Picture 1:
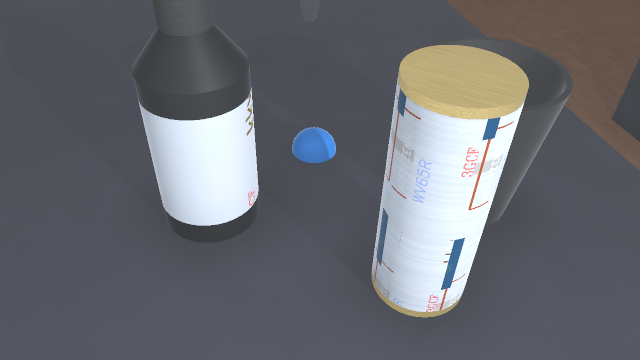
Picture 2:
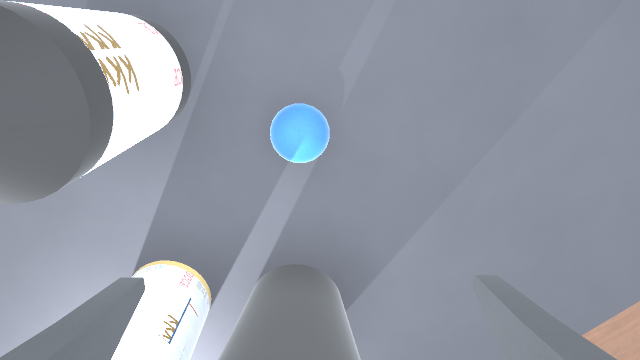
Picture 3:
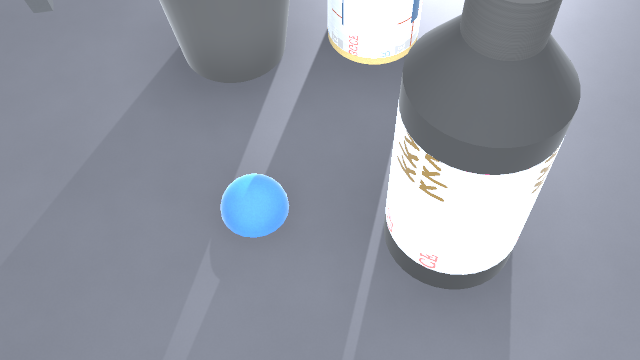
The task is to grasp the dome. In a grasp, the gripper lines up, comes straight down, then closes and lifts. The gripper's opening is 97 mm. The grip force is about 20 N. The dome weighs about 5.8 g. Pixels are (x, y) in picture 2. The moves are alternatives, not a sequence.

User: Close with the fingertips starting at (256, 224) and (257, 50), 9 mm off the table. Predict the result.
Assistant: The fingers miss it, and close on air.

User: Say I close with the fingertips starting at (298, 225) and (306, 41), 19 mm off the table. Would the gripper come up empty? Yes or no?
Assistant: Yes

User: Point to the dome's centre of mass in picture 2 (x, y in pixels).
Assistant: (299, 135)
